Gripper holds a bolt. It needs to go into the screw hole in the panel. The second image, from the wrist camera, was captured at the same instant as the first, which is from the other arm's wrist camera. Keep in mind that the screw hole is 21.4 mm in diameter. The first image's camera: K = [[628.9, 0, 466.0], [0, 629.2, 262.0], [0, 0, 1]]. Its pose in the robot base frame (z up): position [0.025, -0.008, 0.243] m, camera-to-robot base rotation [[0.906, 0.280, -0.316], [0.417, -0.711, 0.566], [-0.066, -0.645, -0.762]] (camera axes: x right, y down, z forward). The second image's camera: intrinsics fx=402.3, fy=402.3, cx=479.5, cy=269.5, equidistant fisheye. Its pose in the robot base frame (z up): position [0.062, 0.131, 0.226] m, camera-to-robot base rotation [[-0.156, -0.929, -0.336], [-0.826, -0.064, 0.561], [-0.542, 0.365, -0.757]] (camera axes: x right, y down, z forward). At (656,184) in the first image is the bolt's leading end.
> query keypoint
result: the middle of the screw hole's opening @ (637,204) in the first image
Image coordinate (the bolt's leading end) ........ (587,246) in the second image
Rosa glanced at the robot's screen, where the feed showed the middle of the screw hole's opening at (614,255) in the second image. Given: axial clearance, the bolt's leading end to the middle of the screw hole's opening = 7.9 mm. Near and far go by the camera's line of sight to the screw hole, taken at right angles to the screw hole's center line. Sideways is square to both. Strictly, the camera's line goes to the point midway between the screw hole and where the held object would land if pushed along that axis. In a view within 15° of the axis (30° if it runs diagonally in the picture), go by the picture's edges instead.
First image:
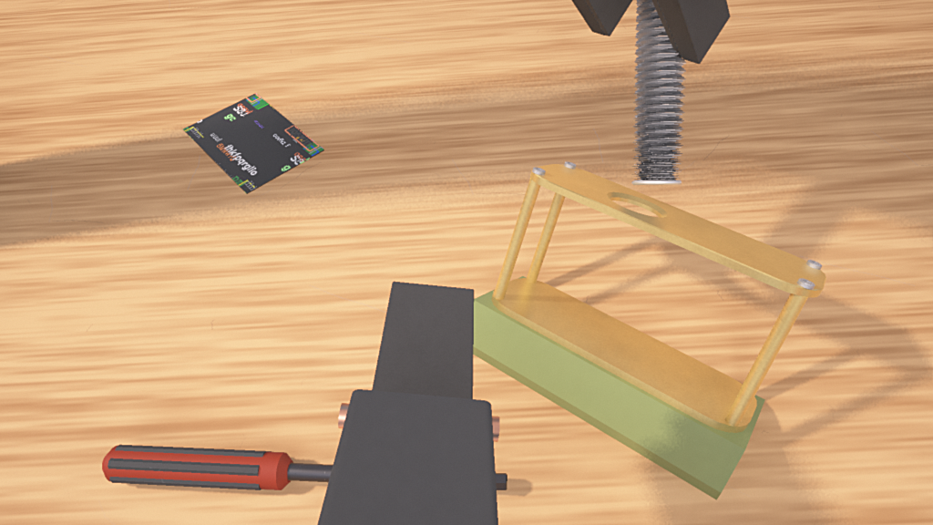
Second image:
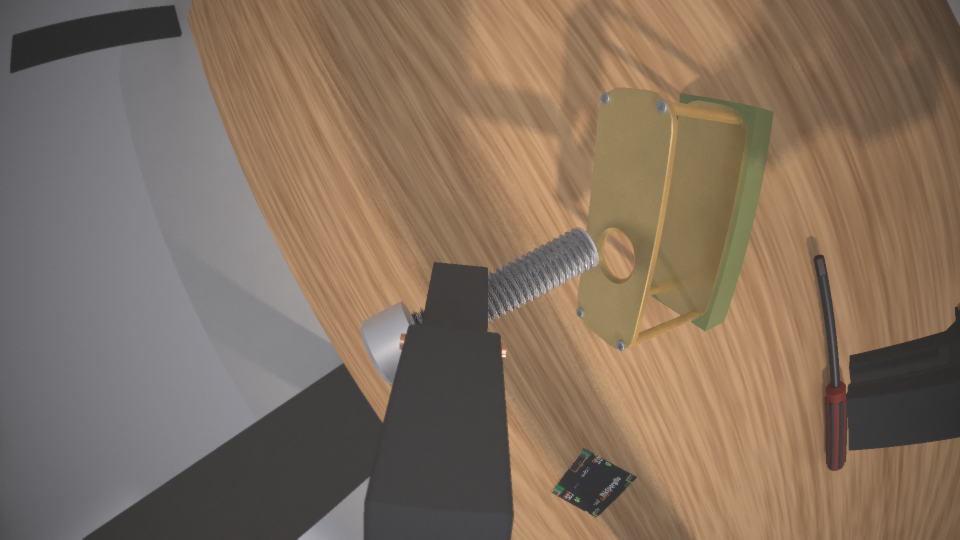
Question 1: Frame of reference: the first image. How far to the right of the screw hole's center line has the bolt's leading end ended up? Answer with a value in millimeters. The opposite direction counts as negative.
4

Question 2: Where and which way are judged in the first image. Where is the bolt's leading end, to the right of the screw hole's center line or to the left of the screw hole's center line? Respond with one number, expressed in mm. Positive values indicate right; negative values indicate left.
4

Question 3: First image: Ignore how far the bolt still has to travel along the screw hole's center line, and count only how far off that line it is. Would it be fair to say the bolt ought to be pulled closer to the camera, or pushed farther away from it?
pulled

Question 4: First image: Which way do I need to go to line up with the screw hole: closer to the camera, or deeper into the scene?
Closer to the camera.

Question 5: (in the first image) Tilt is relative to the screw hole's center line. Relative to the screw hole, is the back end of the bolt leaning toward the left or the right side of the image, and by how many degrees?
Toward the left side, 19.7 degrees

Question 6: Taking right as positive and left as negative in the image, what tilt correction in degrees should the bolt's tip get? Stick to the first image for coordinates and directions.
-19.7°

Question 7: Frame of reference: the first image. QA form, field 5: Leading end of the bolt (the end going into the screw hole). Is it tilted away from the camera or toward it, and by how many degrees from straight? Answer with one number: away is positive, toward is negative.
-11.8°

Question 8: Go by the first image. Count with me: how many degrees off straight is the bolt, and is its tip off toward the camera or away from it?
11.8 degrees, toward the camera.

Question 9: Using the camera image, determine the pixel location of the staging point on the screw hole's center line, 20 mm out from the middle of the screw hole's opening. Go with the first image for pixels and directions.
(656,156)

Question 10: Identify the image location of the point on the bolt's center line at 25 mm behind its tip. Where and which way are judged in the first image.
(658,121)

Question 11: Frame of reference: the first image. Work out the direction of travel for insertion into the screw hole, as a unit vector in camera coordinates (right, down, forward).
[-0.26, 0.88, 0.39]

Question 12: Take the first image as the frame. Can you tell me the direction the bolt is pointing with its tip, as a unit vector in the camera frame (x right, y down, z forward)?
[0.00, 0.99, 0.11]

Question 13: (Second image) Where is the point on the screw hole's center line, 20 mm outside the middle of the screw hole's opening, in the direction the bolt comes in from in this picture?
(579,263)

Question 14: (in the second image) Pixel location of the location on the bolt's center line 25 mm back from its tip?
(538,271)

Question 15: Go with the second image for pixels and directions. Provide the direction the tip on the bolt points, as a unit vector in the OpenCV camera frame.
[0.89, -0.45, 0.11]

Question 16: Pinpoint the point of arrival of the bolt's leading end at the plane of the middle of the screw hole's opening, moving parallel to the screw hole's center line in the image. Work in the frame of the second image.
(600,243)

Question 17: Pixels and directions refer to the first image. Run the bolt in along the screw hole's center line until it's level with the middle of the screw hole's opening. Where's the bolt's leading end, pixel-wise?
(649,202)
